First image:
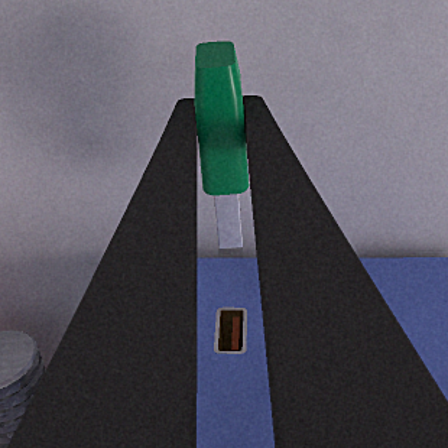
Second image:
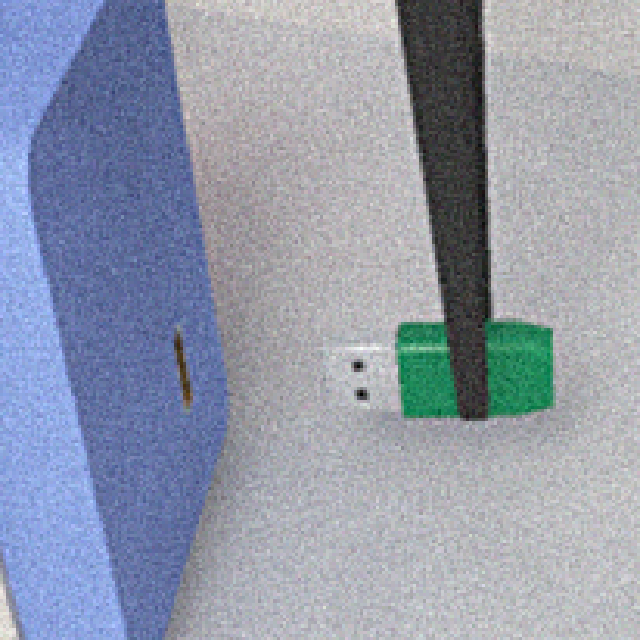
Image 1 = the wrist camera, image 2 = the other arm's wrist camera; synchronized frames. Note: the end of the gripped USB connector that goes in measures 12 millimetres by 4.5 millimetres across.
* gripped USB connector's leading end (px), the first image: (230, 230)
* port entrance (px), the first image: (231, 329)
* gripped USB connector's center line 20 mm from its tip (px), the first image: (222, 137)
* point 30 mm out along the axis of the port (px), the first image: (225, 201)
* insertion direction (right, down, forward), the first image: [0.05, 0.92, 0.40]
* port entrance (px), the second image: (182, 370)
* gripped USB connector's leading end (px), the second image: (325, 372)
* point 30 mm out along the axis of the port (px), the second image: (367, 367)
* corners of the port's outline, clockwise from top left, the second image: (179, 328), (191, 396), (186, 411), (173, 343)
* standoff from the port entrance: 0.023 m
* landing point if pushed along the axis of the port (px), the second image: (182, 374)
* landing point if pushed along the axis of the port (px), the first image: (234, 328)
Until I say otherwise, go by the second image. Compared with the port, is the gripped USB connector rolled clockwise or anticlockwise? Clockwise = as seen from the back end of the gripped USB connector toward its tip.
anticlockwise
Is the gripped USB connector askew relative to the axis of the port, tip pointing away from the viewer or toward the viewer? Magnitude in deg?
toward, 2 degrees
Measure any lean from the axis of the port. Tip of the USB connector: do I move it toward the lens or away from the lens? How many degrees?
Away from the lens, 2°
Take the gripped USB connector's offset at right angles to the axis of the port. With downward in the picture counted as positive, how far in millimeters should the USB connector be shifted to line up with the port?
-1 mm
